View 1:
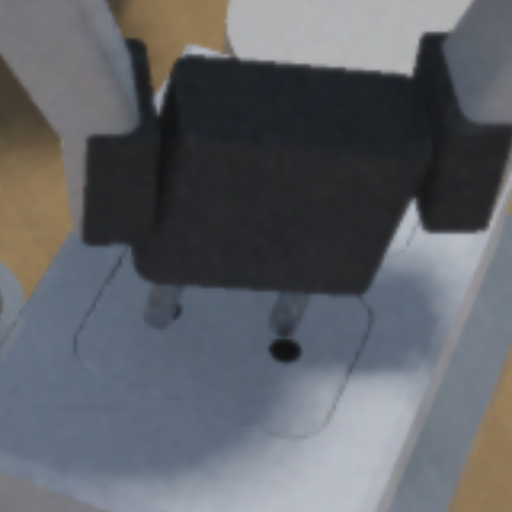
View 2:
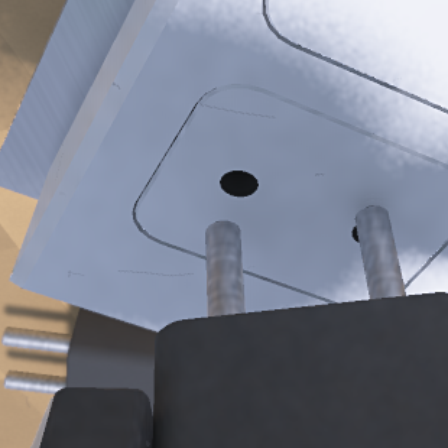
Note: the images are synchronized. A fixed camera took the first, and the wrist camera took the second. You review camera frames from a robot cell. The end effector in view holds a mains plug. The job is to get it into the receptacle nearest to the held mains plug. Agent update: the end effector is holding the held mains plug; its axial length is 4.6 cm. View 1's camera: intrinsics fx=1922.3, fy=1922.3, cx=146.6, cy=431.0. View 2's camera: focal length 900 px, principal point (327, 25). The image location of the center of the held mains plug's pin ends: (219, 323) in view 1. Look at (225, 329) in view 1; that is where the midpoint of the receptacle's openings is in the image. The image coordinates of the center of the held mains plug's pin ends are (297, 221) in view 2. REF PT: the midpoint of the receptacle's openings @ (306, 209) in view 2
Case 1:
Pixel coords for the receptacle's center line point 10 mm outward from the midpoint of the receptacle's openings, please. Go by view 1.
(231, 283)

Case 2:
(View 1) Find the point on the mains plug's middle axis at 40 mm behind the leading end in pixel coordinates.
(294, 135)

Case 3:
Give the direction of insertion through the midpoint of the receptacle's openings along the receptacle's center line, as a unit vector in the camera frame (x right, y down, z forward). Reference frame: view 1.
[-0.06, 0.62, 0.78]

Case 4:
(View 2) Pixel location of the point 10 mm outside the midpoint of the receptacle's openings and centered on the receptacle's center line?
(302, 273)

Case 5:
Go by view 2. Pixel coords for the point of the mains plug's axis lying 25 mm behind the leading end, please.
(321, 411)

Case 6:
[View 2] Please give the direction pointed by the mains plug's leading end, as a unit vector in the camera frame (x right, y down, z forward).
[-0.12, -0.65, 0.75]

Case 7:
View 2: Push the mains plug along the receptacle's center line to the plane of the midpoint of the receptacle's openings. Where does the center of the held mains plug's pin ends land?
(298, 210)

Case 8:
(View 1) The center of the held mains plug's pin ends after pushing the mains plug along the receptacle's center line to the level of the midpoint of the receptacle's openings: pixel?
(218, 331)

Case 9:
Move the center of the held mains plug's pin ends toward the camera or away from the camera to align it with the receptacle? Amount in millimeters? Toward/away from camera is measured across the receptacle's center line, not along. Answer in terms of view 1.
0 mm

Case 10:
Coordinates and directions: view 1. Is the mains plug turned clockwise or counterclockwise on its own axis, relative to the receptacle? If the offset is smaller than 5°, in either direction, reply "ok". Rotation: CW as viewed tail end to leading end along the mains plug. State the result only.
counterclockwise

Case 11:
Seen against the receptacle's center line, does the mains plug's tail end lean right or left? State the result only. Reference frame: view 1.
right

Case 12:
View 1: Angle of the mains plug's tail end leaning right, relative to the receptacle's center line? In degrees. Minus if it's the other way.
+8.9

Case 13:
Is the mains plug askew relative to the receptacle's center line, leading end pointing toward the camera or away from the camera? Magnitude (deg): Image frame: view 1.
away, 1.8°

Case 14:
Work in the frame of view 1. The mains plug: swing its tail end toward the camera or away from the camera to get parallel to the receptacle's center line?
away
